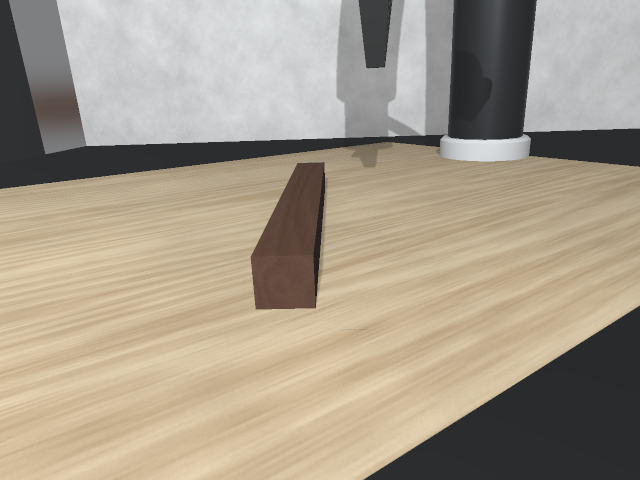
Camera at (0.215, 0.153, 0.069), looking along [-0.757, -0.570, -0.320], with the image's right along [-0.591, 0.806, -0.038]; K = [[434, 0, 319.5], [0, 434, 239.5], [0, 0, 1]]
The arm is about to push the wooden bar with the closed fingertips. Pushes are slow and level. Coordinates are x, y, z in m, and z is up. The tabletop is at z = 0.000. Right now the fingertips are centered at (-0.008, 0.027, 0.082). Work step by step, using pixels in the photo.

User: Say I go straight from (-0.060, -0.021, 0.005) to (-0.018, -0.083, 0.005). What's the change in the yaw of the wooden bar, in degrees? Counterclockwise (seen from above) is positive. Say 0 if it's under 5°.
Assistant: Center of mass: (303, 207)
Path: (352, 181) to (254, 185)
Looking along the push, its line passes 0.092 m right of the center of mass.
Pushing on the right turns it counterclockwise.
Answer: 26
